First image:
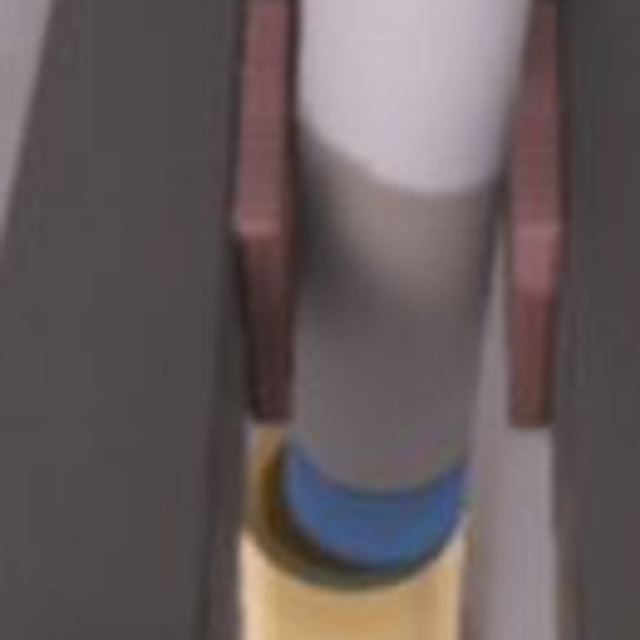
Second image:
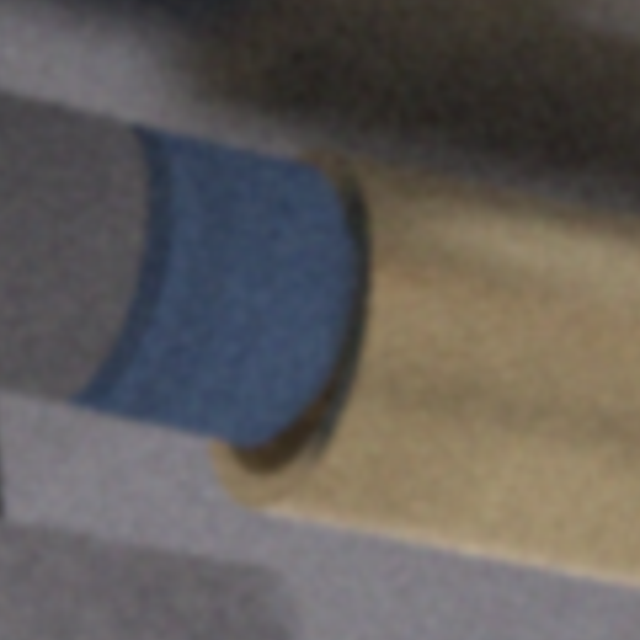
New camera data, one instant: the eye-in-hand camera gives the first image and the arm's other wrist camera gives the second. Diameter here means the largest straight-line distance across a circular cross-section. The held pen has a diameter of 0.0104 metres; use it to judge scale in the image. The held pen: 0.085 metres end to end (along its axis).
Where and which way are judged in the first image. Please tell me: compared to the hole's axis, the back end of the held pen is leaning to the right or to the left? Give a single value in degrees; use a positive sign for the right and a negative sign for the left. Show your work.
Leading end at [375, 495]
30 mm back along its center line: [401, 173]
If it were straight, that would be at [378, 171]
The difference has a component of 22.9 px to the right
At about 19.97 px/mm, that's 22.9 / 19.97 = 1.1 mm
Its back end leans asin(1.1 / 30) = 2° that way, so its leading end points to the left
=> 2
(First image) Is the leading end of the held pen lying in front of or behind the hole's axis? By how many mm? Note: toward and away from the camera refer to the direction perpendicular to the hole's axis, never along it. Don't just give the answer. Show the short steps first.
The first image: leading end at [375, 495], hole at [351, 494]
The second image: leading end at [295, 309], hole at [284, 328]
Let g be the gap along the axis, d the offset away from the first image's camera, and s the offset to the right in the first image
s ≈ 1.4 mm
In the first image it looks -0.1 mm out along the axis: 0.54 g + 0.84 d - 0.01 s = -0.1
In the second image it looks -0.2 mm out along the axis: 0.91 g + 0.27 d - 0.31 s = -0.2
Solving: g = 0.4 mm, d = -0.3 mm
=> in front, 0.3 mm
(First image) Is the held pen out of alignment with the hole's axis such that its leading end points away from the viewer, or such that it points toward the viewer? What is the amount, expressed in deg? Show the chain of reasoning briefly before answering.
If it were straight, the held pen would be seen about 33° from end-on
It's seen about 32° from end-on
Its back end leans 33 - 32 = 1° toward the viewer, so its leading end points away from the viewer
=> away, 1°
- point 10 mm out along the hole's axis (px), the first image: [351, 397]
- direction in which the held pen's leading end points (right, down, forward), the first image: [-0.02, 0.63, 0.78]
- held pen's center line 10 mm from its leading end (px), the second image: [41, 250]
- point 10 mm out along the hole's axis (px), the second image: [29, 275]
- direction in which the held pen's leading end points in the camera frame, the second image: [0.95, 0.22, 0.21]
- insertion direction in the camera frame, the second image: [0.96, 0.20, 0.18]
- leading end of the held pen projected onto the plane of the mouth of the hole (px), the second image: [302, 311]
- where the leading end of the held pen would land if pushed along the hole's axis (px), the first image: [375, 498]
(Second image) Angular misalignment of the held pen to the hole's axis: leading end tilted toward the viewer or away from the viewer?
away
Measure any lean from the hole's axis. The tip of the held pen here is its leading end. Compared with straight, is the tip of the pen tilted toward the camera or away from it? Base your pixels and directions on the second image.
The tip is tilted 2° away from the camera.
